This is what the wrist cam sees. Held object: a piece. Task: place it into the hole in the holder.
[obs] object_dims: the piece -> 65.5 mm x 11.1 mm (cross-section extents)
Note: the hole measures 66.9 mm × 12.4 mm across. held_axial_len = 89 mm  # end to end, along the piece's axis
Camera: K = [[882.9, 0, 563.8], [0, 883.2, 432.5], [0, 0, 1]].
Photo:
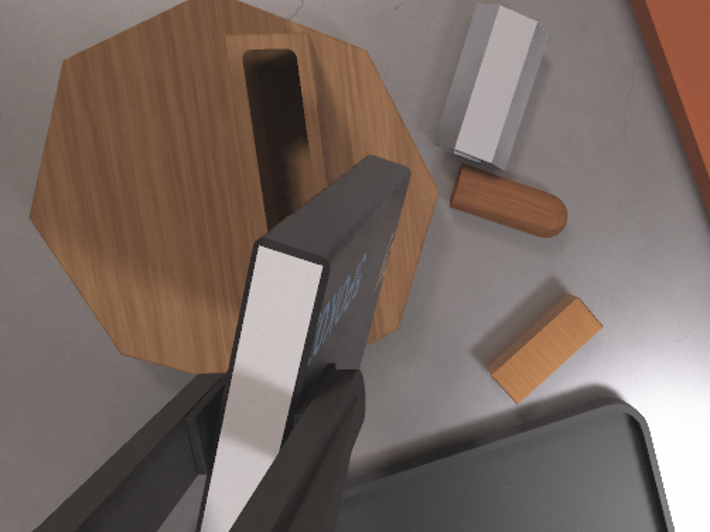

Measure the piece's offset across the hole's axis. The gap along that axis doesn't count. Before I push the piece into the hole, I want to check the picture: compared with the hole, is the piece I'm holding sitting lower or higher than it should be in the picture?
lower
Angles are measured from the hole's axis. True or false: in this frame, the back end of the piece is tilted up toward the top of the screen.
False
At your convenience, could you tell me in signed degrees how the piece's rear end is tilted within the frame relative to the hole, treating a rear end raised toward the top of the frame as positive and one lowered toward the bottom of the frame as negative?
-10°
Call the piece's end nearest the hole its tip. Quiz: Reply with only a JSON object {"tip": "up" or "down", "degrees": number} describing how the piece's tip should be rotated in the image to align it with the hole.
{"tip": "down", "degrees": 10}
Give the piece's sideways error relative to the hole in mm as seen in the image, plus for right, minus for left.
+15 mm
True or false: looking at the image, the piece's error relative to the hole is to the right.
True
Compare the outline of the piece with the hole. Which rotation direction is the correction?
Counterclockwise
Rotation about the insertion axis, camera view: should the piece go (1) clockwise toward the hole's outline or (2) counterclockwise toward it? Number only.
2
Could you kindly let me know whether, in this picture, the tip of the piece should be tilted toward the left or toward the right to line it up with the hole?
The tip should be tilted toward the left.
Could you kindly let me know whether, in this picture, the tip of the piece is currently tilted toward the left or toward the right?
The tip is tilted toward the right.
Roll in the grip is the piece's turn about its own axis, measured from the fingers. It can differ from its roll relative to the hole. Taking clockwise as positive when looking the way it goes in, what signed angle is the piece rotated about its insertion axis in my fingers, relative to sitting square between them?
20°
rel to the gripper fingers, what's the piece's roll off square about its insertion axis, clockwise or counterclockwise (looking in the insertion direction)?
clockwise
